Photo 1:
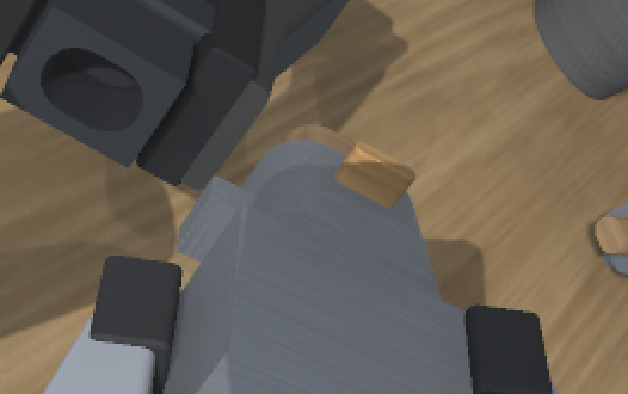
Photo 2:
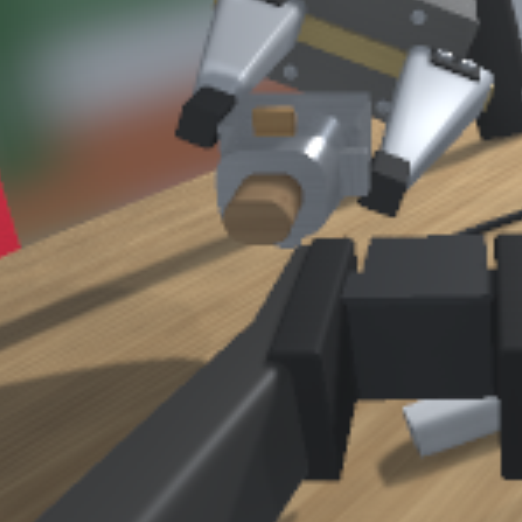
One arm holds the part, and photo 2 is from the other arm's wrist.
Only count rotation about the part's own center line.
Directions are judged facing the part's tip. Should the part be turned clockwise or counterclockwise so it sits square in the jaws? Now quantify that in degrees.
21° clockwise
